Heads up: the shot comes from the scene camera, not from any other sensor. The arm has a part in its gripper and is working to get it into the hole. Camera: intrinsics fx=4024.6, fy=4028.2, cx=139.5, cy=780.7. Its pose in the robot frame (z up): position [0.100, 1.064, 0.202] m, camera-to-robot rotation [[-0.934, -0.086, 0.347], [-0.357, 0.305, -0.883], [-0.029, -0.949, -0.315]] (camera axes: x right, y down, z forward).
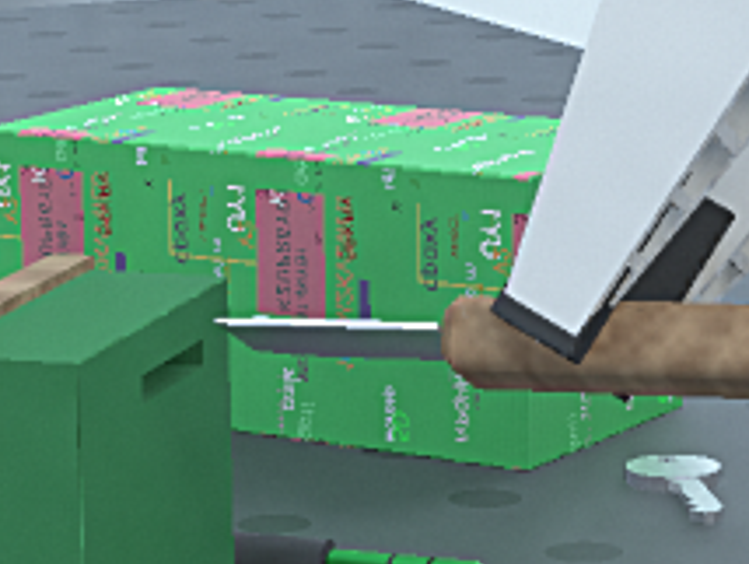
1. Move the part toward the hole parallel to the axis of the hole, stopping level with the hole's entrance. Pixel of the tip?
x=132, y=330

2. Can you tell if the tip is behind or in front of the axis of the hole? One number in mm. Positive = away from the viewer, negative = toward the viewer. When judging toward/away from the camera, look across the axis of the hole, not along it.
-20.8

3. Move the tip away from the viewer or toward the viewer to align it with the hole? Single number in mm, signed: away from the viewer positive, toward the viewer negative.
20.8

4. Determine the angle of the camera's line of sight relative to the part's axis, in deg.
72.8

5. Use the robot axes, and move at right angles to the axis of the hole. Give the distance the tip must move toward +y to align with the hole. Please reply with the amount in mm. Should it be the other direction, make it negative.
-18.8

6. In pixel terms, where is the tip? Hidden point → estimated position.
x=235, y=335

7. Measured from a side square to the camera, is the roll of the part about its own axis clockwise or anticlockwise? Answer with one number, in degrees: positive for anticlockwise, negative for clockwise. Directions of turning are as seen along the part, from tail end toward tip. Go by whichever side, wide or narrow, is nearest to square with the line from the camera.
-11.0

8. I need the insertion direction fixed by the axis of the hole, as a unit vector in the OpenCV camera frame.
[-0.93, -0.09, 0.35]

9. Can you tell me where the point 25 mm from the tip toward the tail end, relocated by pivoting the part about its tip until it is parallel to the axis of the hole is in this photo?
x=378, y=342

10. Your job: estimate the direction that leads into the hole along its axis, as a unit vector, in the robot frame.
[1.00, 0.00, 0.00]

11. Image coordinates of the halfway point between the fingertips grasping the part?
x=559, y=357

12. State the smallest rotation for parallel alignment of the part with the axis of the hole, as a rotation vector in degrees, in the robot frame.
[0, 0, -2]

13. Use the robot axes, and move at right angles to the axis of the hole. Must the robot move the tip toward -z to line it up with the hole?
yes

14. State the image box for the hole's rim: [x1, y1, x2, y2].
[141, 338, 203, 404]

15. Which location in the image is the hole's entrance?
x=173, y=371

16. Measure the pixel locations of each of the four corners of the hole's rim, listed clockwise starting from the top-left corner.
x=141, y=375, x=203, y=338, x=203, y=366, x=142, y=404

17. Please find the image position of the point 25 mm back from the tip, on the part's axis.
x=380, y=340

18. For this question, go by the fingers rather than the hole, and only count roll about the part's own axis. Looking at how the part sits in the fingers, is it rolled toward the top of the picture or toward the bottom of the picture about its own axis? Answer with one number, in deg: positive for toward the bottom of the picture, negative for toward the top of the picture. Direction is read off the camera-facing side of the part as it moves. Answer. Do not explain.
0.0

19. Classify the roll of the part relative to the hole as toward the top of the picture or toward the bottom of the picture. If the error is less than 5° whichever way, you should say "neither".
up

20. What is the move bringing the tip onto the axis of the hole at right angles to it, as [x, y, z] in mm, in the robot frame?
[0.0, -18.8, -11.1]

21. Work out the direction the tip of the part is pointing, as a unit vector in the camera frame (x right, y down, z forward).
[-0.95, -0.07, 0.31]
